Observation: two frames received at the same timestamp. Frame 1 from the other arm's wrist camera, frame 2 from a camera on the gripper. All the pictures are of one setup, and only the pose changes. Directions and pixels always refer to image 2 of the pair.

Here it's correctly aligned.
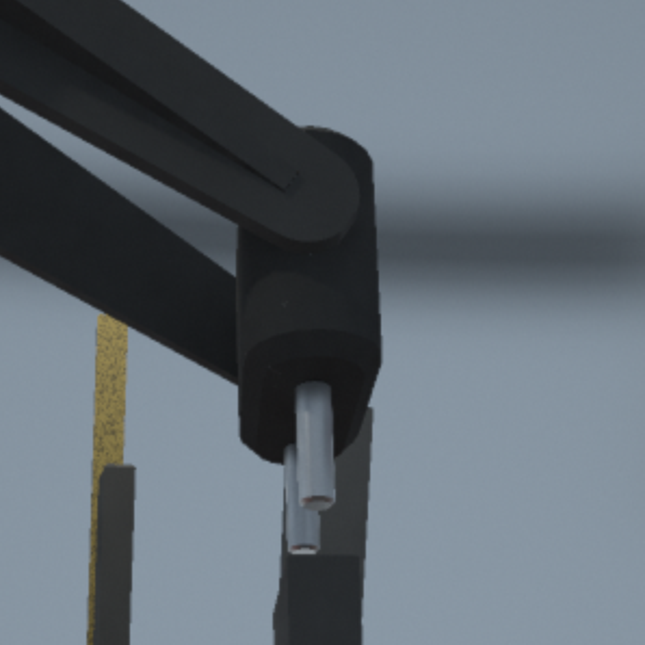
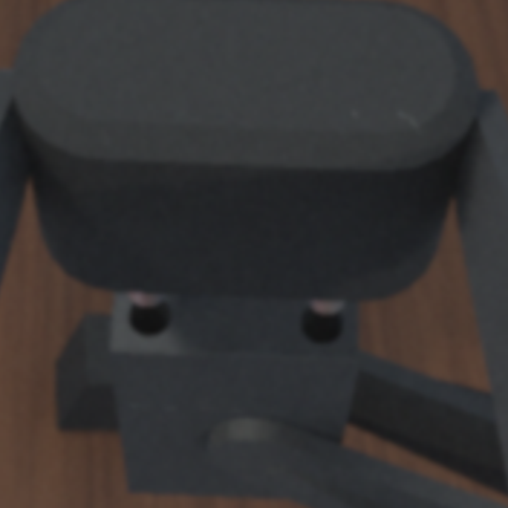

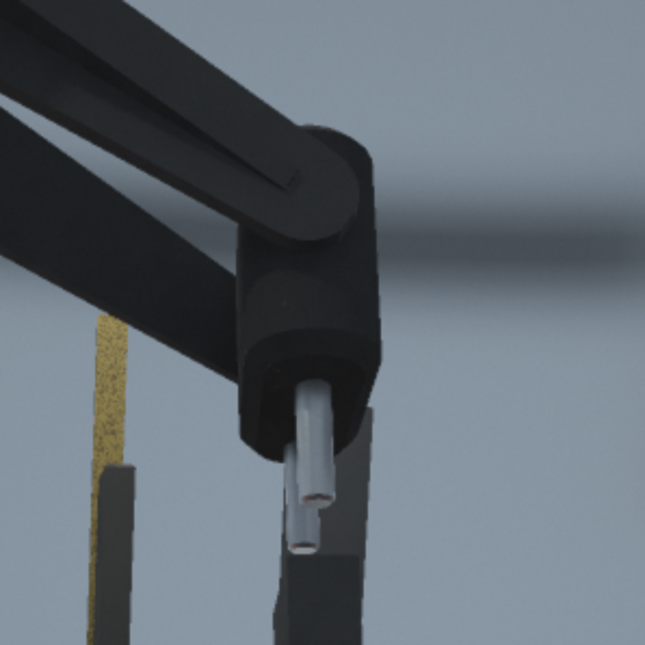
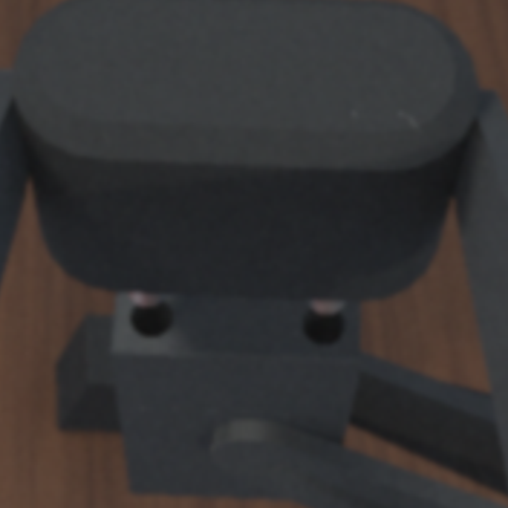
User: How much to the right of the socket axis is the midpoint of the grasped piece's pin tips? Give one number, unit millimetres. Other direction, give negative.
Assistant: 0
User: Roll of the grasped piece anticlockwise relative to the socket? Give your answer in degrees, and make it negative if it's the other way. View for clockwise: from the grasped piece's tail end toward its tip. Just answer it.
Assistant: 0.0
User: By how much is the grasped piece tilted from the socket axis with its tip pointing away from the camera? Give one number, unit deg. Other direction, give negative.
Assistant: 0.0
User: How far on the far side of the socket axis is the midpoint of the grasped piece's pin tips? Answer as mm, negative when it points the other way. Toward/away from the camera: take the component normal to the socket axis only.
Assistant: 0
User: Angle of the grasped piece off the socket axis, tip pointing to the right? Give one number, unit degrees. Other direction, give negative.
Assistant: 0.0
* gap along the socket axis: 7 mm

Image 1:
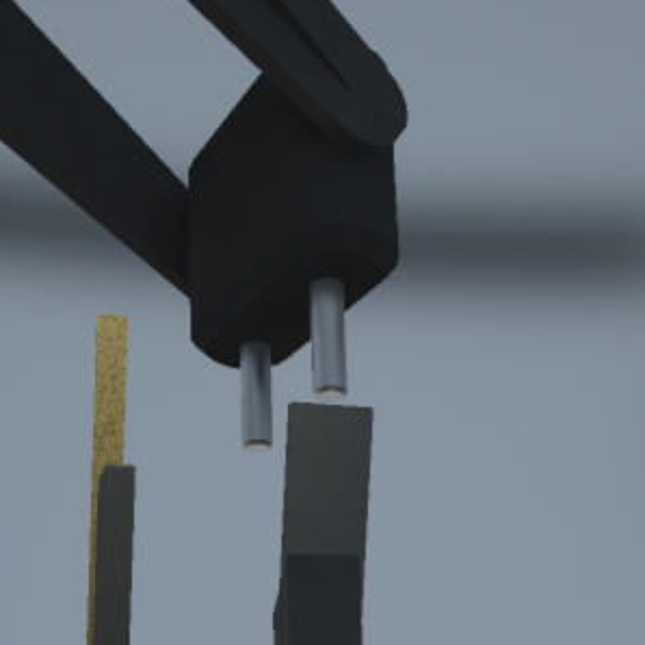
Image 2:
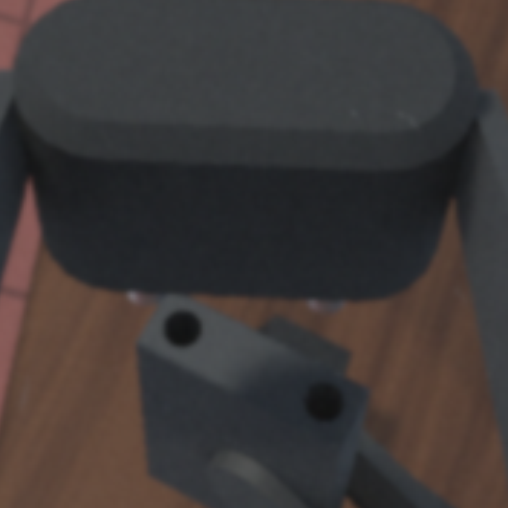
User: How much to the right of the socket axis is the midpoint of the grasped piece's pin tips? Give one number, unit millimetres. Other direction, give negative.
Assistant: -2
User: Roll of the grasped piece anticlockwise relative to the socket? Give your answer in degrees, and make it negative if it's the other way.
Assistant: 26.0
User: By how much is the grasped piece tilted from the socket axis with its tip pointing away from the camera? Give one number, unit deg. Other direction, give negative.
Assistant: 0.0
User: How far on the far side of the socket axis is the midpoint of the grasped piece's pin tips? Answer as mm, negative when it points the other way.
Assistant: -1
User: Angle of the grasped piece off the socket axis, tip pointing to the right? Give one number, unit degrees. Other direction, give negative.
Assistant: 0.0
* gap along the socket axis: 22 mm
